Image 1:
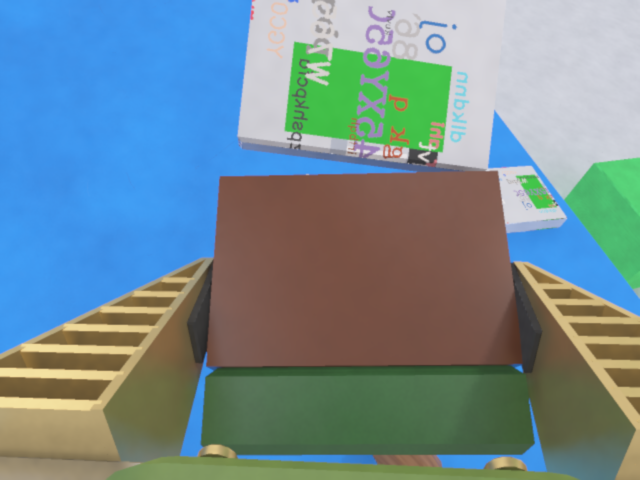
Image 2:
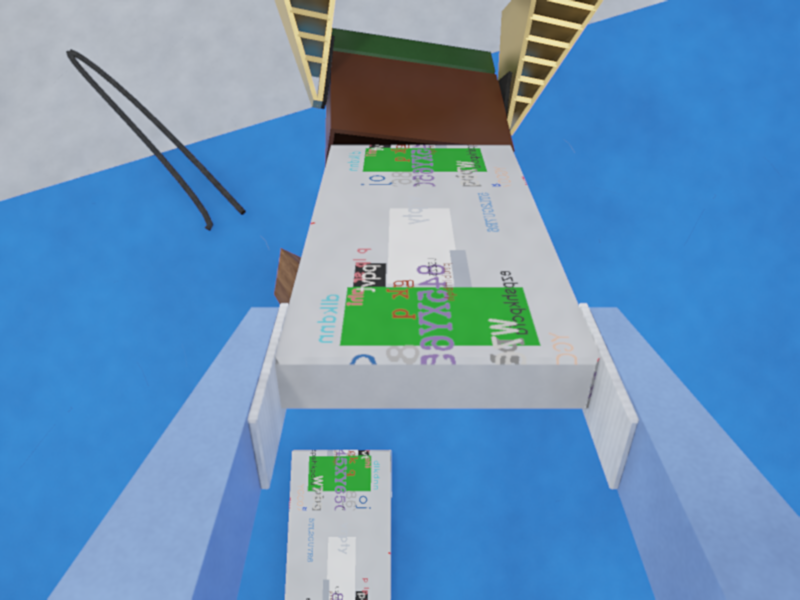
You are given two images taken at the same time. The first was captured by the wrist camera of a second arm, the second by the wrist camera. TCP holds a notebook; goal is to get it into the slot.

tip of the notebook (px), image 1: (360, 161)
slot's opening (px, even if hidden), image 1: (356, 190)
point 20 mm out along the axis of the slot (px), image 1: (354, 118)
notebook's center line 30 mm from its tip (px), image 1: (374, 34)
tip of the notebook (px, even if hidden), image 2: (420, 163)
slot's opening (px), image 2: (419, 159)
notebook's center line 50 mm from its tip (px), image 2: (425, 234)
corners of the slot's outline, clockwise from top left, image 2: (334, 132), (509, 153), (495, 183), (329, 165)
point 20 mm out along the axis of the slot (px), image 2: (424, 202)
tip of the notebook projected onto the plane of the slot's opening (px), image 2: (419, 150)
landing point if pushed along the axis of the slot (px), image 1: (361, 183)
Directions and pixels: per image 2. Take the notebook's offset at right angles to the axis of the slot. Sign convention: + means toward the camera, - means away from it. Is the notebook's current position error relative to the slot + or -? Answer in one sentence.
The error is +.
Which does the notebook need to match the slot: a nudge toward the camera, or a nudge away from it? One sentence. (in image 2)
It needs a nudge away from the camera.
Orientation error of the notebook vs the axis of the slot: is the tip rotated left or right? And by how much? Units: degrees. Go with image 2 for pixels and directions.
right, 1°
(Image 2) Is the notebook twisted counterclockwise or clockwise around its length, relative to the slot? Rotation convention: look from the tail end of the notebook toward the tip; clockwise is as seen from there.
counterclockwise
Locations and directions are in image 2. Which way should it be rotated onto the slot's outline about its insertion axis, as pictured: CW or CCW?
CW
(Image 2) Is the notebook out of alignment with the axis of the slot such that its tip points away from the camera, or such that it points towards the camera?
away
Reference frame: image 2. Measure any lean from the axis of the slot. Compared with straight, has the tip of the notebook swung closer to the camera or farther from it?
farther
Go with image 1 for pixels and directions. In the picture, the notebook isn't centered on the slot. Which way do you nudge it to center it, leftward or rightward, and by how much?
Leftward, 1.2 mm
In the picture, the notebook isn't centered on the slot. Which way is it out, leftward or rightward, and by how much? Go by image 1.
Rightward, 1.2 mm
